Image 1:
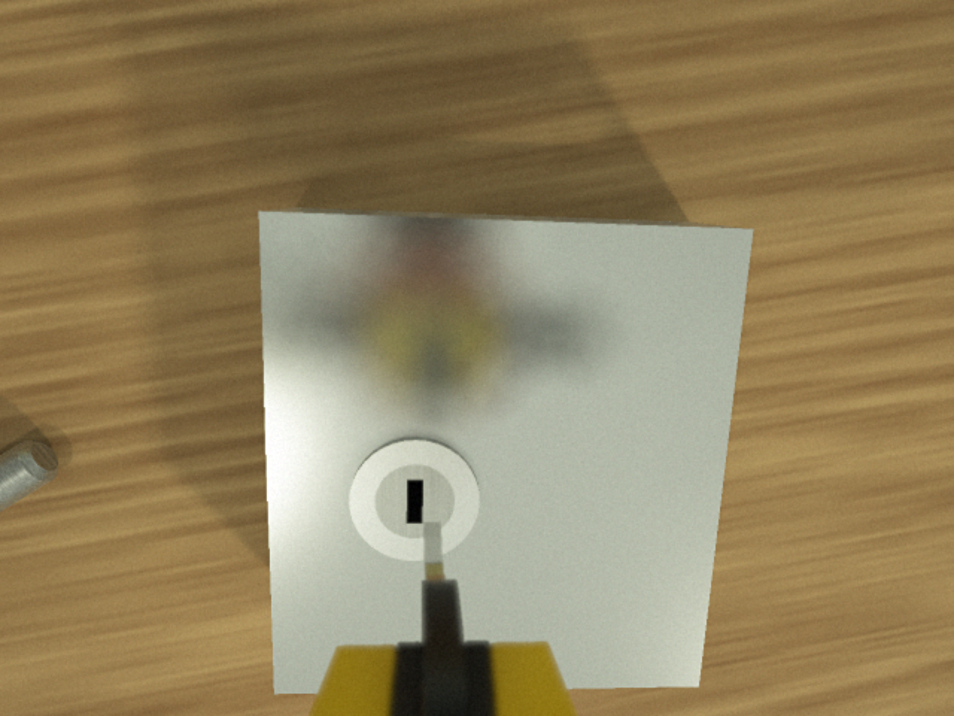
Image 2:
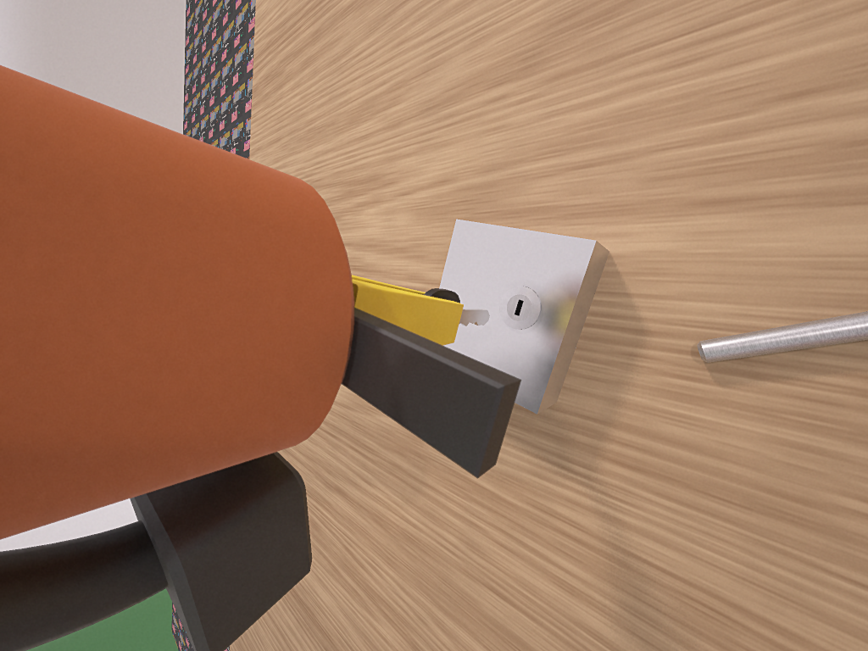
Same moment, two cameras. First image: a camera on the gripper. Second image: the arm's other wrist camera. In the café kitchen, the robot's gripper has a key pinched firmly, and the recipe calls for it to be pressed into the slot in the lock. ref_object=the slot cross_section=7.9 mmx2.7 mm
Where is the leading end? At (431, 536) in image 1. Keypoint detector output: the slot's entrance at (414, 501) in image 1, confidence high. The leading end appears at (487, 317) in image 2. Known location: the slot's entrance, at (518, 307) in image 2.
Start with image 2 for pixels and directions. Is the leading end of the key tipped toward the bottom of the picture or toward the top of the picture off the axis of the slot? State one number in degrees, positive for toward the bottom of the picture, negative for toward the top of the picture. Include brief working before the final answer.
Leading end at (487, 317)
10 mm back along its center line: (474, 317)
If it were straight, that would be at (475, 317)
The difference has a component of 0.3 px toward the bottom of the picture
At about 2.37 px/mm, that's 0.3 / 2.37 = 0.1 mm
Its back end leans asin(0.1 / 10) = 1° that way, so its leading end points toward the top of the picture
=> -1
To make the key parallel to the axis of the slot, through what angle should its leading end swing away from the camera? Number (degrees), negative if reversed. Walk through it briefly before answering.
If it were straight, the key would be seen about 30° from end-on
It's seen about 31° from end-on
Its back end leans 31 - 30 = 1° further from the camera, so its leading end points nearer to the camera
=> 1
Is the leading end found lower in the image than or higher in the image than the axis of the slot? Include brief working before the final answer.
Leading end at (487, 317), slot at (518, 307)
Gap along the axis ≈ 23.5 mm
Pushed straight in, it lands at (510, 317)
Its miss has a component of 10.2 px toward the bottom of the picture
Scale that way ≈ 2.0 px/mm
Offset = 10.2 / 2.0 = 5.1 mm
=> lower
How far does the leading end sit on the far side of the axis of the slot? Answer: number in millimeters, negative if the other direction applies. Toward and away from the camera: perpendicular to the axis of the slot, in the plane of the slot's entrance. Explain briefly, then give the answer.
Image 2: leading end at (487, 317), slot at (518, 307)
Image 1: leading end at (431, 536), slot at (414, 501)
Let g be the gap along the axis, d the offset away from image 2's camera, and s the offset downward in image 2
s ≈ 5.1 mm
In image 2 it looks 13.3 mm out along the axis: 0.41 g + 0.91 d - 0.03 s = 13.3
In image 1 it looks 4.3 mm out along the axis: 0.42 g - 0.26 d - 0.87 s = 4.3
Solving: g = 23.4 mm, d = 4.2 mm
=> 4.2
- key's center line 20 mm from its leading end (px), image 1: (436, 624)
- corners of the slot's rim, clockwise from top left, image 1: (407, 479), (423, 479), (422, 523), (406, 523)
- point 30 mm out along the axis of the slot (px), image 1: (409, 605)
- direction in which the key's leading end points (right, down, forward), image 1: [-0.10, -0.20, 0.97]
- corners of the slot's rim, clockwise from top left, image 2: (518, 299), (523, 300), (519, 316), (514, 314)
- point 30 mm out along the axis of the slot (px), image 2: (488, 305)
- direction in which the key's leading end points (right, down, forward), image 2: [0.65, -0.02, 0.76]
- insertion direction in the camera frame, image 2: [0.63, -0.01, 0.78]
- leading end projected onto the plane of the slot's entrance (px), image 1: (431, 468)
